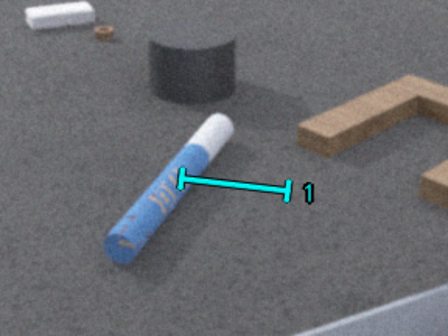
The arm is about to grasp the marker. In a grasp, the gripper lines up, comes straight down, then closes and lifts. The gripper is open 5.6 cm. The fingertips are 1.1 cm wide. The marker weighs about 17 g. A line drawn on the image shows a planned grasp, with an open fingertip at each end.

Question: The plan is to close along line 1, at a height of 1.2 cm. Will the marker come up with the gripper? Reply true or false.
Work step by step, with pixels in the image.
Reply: Open fingertips: (181, 178) and (287, 190)
Way in: a finger hits the marker at (175, 166).
Answer: false
